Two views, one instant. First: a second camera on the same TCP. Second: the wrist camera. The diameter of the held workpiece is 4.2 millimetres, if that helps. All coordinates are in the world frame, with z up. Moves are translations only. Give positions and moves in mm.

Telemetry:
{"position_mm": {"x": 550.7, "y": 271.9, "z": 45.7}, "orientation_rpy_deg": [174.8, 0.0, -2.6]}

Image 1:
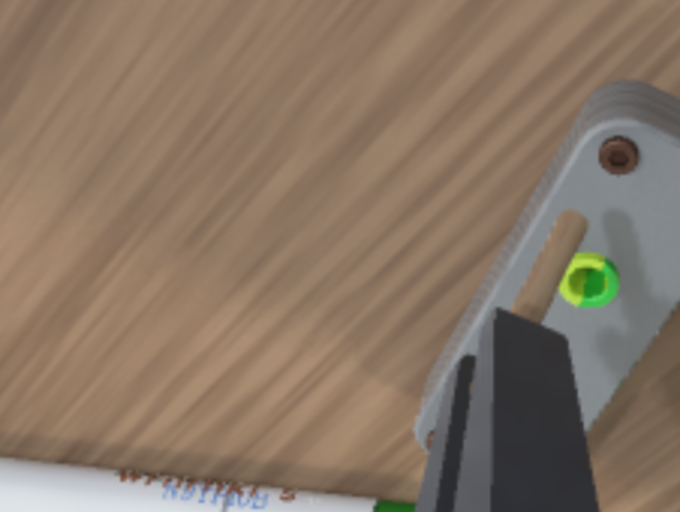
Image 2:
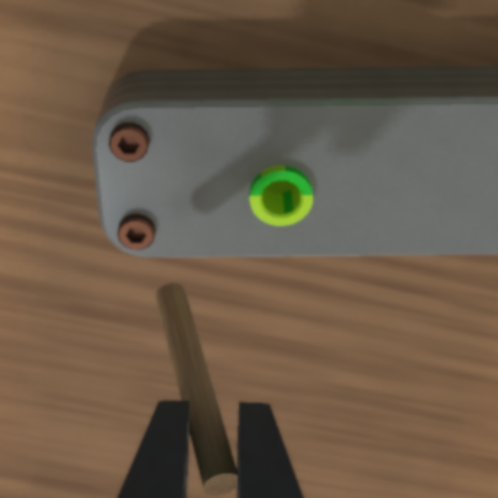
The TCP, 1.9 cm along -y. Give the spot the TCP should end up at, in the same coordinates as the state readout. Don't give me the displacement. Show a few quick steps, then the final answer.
Now at {"x": 550.7, "y": 271.9, "z": 45.7}
Move by {"x": 0.0, "y": -19.0, "z": 0.0}
x: 550.7 + 0.0 = 550.7
y: 271.9 - 19.0 = 252.9
z: 45.7 + 0.0 = 45.7
So: {"x": 550.7, "y": 252.9, "z": 45.7}
